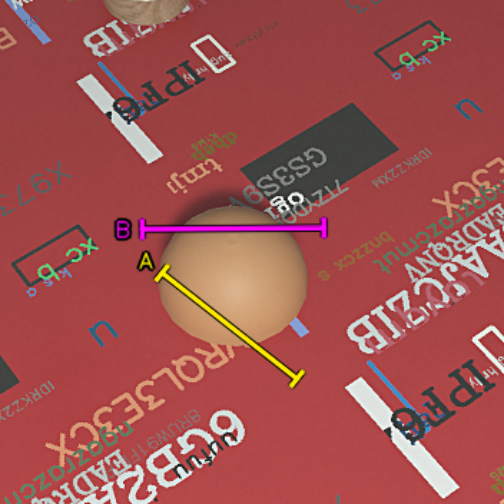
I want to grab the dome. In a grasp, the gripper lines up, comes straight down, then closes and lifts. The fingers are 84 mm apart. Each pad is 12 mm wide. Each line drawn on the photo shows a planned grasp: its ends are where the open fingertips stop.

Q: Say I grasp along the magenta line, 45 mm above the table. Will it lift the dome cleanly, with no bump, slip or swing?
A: No.
